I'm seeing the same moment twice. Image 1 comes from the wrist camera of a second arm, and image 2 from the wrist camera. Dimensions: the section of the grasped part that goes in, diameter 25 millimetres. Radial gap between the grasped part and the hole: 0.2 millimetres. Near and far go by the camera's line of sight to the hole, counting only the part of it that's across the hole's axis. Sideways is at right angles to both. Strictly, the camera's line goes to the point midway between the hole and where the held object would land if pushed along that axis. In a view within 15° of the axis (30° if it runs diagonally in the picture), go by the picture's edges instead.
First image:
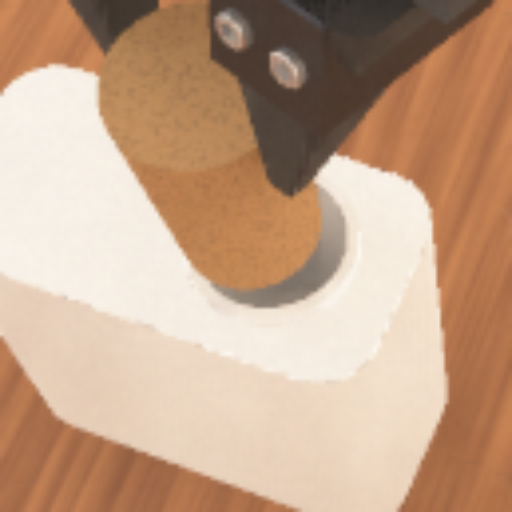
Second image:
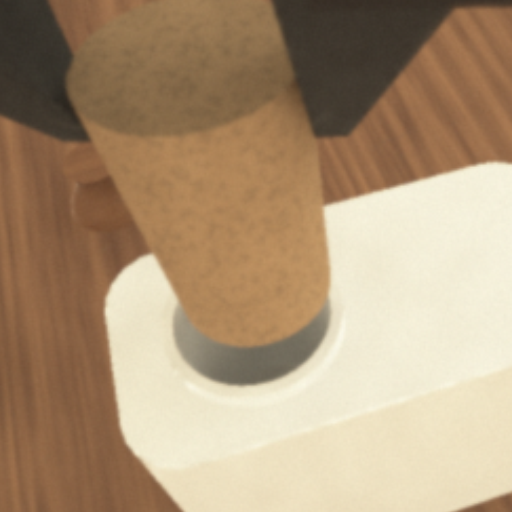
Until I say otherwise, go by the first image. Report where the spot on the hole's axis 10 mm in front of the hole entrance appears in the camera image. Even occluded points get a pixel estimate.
(261, 206)
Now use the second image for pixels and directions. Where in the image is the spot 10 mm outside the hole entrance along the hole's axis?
(240, 279)
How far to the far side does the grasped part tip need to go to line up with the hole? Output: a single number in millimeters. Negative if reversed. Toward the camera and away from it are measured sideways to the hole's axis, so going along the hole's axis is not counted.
-1.3
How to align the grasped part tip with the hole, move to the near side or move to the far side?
Near side
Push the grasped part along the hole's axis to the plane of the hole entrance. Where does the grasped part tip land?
(263, 303)
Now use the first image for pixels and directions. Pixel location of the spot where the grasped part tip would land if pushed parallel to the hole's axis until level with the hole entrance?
(255, 241)
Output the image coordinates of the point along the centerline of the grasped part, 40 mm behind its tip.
(195, 90)
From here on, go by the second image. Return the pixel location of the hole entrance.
(252, 314)
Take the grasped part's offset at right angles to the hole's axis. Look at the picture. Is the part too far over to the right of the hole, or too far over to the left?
right
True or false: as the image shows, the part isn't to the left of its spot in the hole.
True
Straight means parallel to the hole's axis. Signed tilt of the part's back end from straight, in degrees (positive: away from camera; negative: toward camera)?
+4°
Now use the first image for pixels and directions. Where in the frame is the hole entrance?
(270, 238)
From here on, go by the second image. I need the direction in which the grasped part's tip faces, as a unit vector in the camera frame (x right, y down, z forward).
[0.05, 0.62, 0.79]
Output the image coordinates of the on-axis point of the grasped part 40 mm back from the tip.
(189, 68)
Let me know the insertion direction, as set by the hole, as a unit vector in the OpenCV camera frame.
[0.03, 0.56, 0.83]
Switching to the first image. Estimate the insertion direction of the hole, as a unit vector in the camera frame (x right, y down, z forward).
[0.00, 0.41, 0.91]
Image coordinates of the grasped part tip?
(250, 223)
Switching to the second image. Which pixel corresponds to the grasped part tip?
(256, 283)
